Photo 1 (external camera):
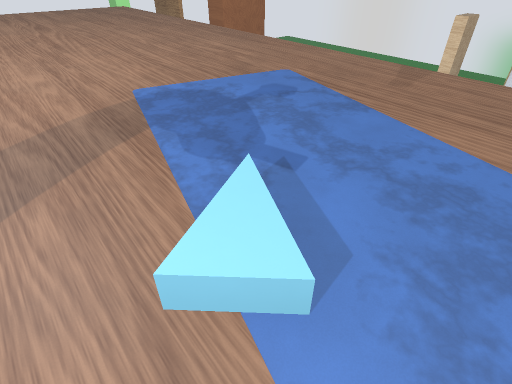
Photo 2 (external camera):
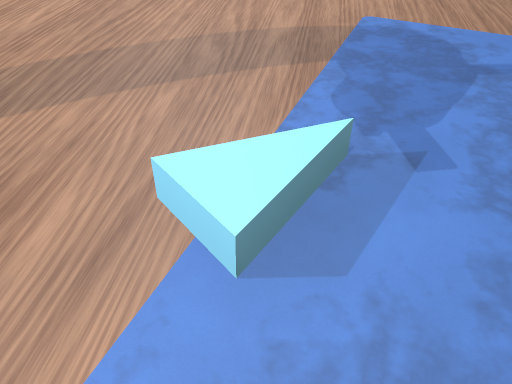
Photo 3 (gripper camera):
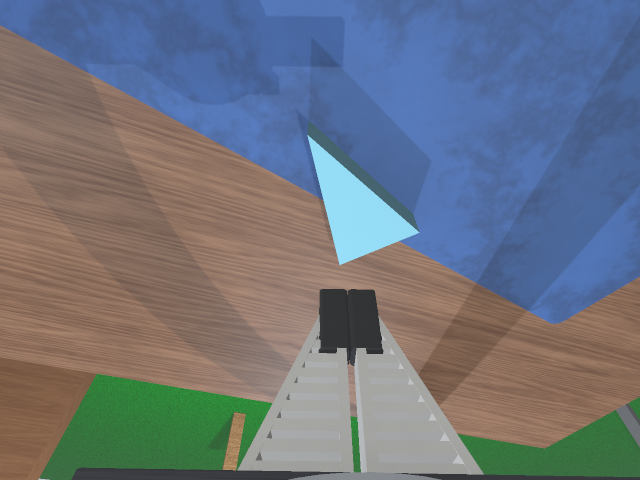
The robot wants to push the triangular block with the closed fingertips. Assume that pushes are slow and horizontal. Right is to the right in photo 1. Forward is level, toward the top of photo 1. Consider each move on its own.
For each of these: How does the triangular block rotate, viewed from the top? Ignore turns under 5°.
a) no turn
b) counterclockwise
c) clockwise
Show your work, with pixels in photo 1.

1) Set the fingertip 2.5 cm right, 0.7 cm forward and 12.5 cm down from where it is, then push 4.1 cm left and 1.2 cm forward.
Center of mass: [241, 238]
Path: [296, 188] to [234, 178]
Looking along the push, its line passes 5.6 cm right of the center of mass.
Pushing on the right turns it counterclockwise.
Answer: b

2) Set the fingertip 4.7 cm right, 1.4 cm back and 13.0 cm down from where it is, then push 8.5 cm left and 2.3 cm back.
Center of mass: [241, 238]
Path: [335, 215] to [188, 243]
Looking along the push, its line passes 1.1 cm right of the center of mass.
Pushing on the right turns it counterclockwise.
Answer: b
